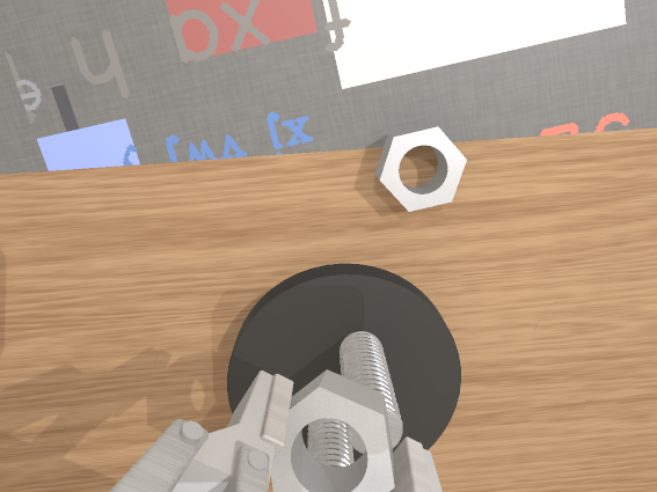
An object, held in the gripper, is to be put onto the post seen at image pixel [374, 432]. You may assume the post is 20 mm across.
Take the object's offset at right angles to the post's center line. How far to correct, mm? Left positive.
-12 mm
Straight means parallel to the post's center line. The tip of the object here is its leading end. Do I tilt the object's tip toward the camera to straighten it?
Yes.
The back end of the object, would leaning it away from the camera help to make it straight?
Yes
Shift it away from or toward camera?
Away
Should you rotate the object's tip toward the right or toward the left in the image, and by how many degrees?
Toward the left, 6°
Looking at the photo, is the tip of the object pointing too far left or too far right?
It's pointing too far right.
